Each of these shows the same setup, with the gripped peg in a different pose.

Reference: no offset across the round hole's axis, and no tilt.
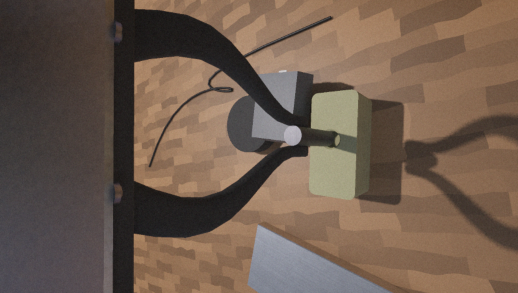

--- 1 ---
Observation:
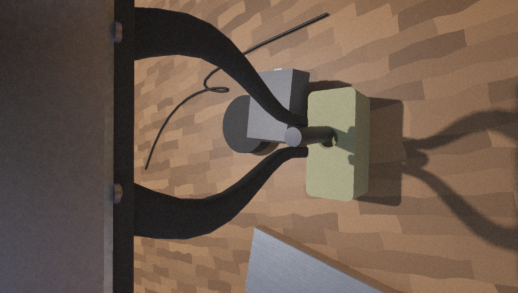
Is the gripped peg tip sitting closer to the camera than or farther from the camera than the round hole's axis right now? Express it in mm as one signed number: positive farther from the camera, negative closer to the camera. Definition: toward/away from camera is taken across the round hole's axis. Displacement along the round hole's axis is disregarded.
1.2
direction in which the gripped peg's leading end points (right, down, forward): [0.62, -0.08, 0.78]
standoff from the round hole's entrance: 0.7 mm

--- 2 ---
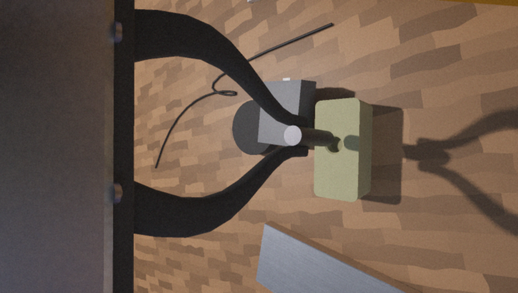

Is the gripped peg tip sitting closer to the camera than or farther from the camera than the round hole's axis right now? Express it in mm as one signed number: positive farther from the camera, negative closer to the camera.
-1.7
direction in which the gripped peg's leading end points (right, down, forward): [0.62, 0.01, 0.79]
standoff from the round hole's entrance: 18.0 mm

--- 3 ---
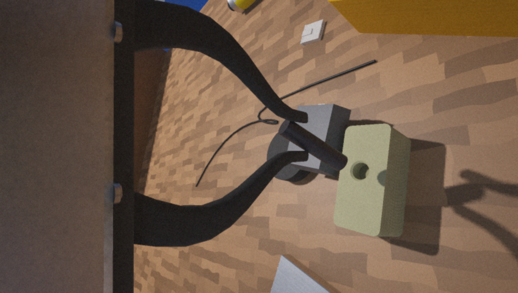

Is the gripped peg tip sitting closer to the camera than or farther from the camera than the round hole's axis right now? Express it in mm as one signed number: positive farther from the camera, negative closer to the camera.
-1.9
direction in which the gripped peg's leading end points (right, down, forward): [0.82, 0.48, 0.30]
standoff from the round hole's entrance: 27.3 mm

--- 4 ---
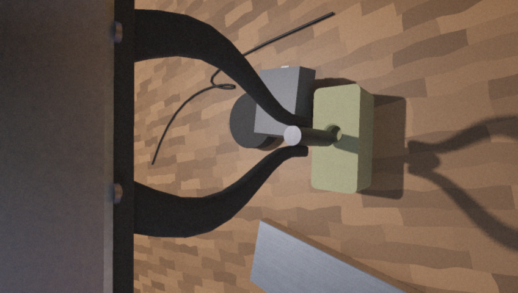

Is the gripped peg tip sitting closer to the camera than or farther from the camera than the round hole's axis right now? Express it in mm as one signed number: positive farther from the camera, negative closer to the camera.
0.1
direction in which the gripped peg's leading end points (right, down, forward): [0.63, 0.01, 0.78]
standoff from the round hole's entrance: 9.2 mm

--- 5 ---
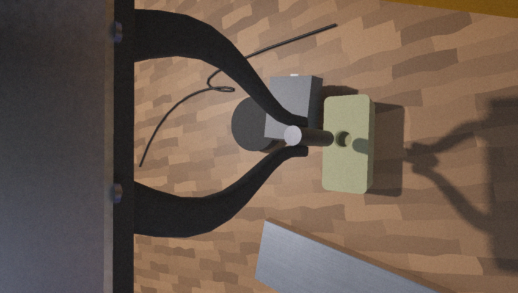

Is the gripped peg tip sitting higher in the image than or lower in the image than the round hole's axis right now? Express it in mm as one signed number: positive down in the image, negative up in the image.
0.2
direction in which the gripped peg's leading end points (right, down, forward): [0.62, 0.01, 0.79]

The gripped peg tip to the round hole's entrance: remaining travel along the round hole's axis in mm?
Can't tell exactly from nearly end-on: roughly 23 to 44 mm. A look from the side would settle it.

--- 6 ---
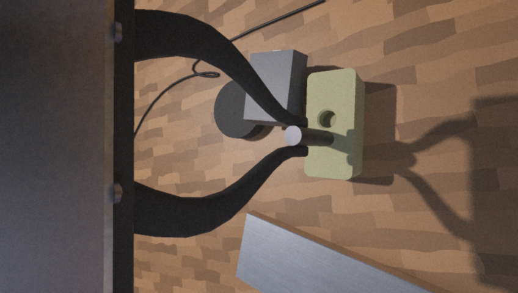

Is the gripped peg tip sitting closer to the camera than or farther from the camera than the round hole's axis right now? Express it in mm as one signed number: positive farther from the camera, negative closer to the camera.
-4.2
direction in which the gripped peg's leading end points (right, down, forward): [0.62, 0.01, 0.79]
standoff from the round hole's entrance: 2.8 mm

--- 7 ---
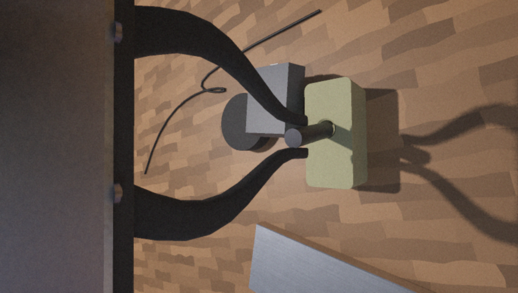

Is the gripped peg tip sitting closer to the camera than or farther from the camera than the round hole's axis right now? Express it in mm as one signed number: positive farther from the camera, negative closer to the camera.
-1.6
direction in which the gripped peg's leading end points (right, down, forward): [0.61, -0.15, 0.78]
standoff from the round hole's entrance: 2.6 mm
